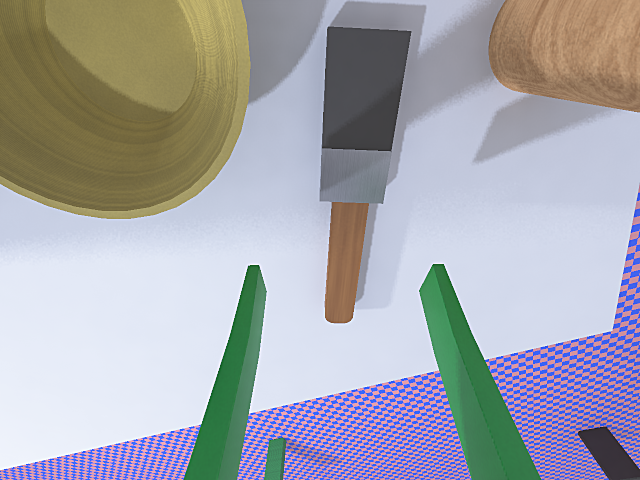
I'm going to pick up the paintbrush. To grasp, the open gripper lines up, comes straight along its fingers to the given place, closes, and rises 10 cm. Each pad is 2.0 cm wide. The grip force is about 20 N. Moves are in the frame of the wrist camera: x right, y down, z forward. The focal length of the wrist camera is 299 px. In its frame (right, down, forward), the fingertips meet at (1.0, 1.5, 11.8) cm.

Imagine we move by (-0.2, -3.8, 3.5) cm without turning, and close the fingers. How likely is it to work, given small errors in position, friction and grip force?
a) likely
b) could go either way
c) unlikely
a

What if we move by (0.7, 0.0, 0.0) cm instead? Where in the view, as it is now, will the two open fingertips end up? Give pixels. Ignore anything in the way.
(279, 279) and (441, 278)
